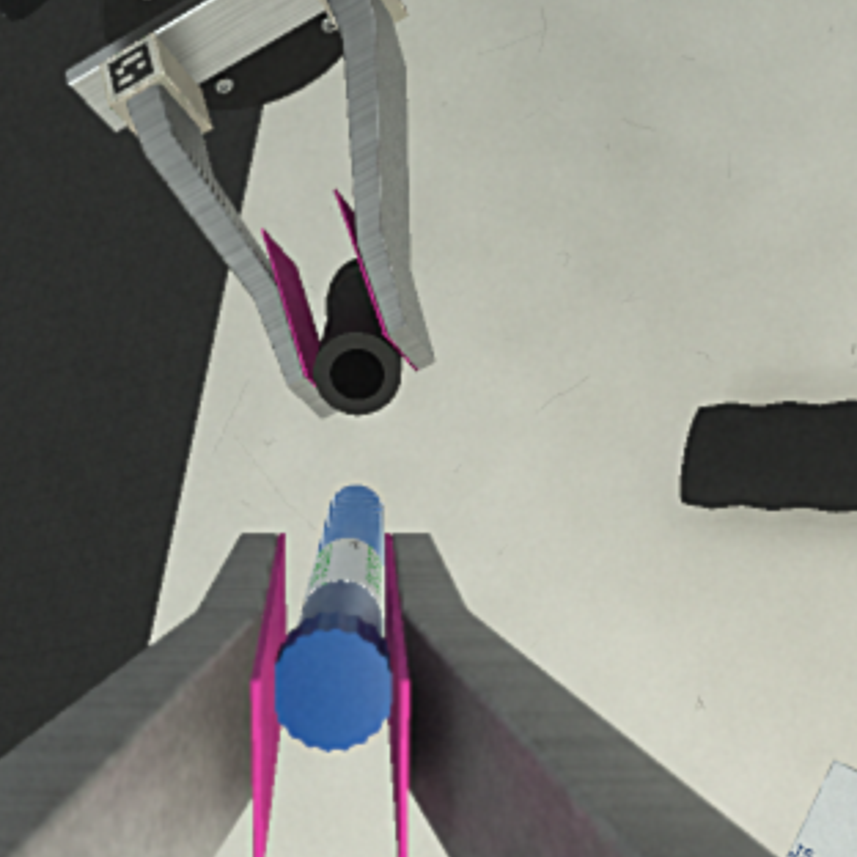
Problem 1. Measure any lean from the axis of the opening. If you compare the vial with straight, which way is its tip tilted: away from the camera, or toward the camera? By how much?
Away from the camera, 17 degrees
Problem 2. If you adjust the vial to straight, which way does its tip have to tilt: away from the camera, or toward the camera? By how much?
Toward the camera, 17 degrees
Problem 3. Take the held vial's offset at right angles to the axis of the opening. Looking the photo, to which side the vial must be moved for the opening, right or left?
Left
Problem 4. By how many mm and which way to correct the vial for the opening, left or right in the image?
3.8 mm left
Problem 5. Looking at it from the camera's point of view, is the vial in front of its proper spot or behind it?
behind
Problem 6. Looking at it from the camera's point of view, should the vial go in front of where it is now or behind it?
front
